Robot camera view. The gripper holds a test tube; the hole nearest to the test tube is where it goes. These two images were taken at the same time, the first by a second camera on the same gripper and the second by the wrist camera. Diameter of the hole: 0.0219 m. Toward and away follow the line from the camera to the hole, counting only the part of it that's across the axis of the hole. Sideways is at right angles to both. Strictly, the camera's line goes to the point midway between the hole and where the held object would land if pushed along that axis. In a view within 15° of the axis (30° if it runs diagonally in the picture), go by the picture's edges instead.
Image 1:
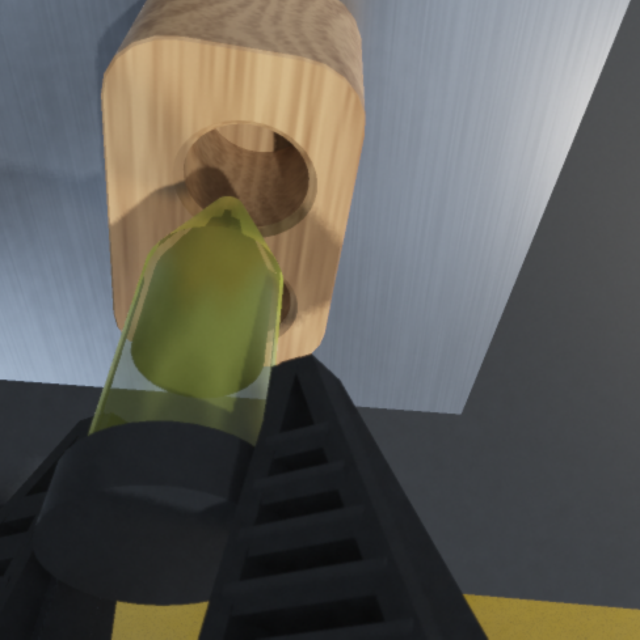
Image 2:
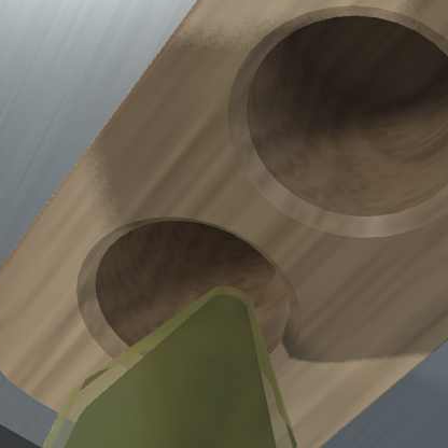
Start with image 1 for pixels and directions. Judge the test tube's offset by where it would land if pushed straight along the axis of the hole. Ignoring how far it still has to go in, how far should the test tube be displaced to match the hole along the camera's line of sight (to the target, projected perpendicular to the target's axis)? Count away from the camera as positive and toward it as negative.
-5 mm
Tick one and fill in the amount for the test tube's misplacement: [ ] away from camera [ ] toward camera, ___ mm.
Away from camera, 5 mm
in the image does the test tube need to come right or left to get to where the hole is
right
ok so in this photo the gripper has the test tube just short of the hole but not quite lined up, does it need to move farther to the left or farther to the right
farther to the right
